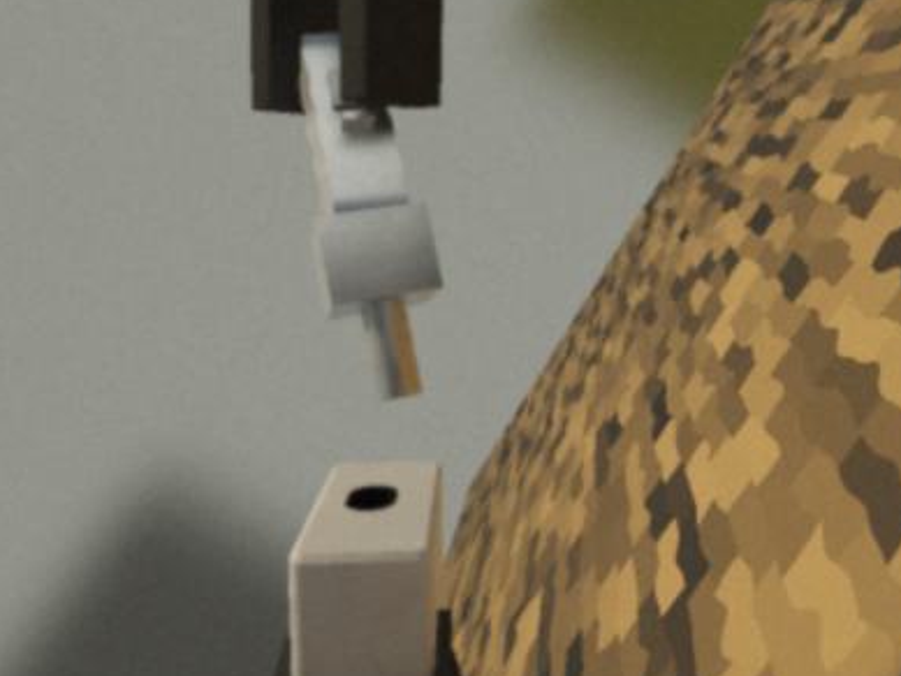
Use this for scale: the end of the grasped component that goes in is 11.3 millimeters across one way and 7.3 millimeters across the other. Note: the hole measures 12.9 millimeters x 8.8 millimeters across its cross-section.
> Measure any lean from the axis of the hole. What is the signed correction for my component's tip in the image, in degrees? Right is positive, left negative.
-10°
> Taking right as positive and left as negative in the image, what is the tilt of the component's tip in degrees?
10°
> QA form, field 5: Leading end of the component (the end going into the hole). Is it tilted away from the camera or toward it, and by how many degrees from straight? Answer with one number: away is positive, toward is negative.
-15°
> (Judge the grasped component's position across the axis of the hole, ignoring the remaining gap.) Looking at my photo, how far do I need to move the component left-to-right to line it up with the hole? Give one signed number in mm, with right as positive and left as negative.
-5.1 mm
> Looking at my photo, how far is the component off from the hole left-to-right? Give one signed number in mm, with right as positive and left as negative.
+5.1 mm
